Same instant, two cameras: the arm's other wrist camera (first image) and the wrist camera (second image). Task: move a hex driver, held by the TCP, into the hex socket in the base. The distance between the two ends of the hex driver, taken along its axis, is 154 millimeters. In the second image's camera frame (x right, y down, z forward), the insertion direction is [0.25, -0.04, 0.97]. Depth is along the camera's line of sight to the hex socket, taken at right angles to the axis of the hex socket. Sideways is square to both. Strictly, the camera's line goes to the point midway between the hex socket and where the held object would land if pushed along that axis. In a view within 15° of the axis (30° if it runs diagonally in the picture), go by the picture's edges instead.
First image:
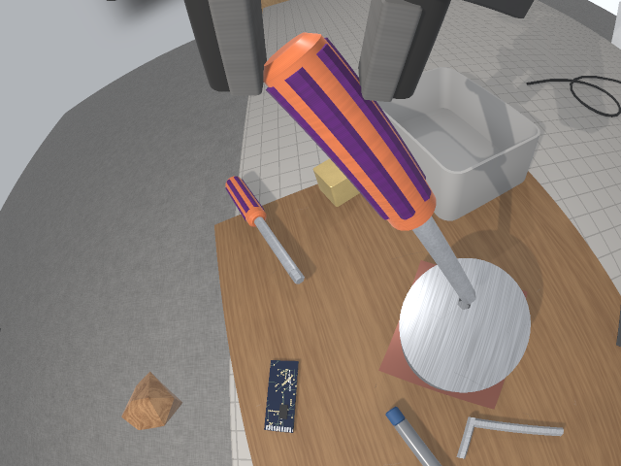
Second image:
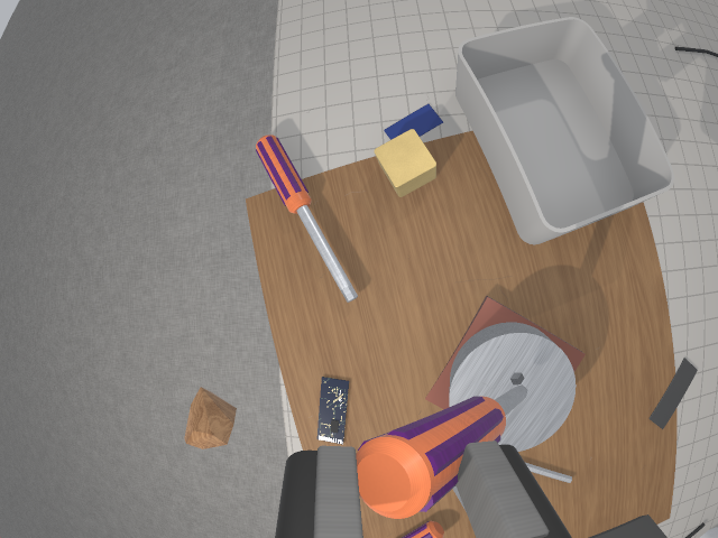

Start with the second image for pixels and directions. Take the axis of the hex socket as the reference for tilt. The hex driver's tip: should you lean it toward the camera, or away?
toward
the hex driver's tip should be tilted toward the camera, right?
yes
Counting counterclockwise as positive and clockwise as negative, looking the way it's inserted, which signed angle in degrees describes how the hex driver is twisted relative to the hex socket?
23°
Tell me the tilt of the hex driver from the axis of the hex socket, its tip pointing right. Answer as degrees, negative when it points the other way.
12
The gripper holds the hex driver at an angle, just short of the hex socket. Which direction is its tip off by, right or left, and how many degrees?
Right, 12 degrees
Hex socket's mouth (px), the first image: (464, 302)
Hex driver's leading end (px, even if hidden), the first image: (469, 297)
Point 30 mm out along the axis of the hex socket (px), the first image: (473, 288)
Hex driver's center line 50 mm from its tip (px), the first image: (442, 254)
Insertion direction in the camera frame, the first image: [0.29, 0.46, 0.84]
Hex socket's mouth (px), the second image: (517, 378)
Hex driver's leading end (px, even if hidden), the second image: (520, 392)
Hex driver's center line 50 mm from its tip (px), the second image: (501, 406)
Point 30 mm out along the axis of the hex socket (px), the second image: (525, 396)
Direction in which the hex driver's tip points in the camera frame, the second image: [0.58, 0.18, 0.79]
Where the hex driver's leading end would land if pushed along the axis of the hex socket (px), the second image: (515, 381)
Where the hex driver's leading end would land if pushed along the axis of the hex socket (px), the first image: (463, 305)
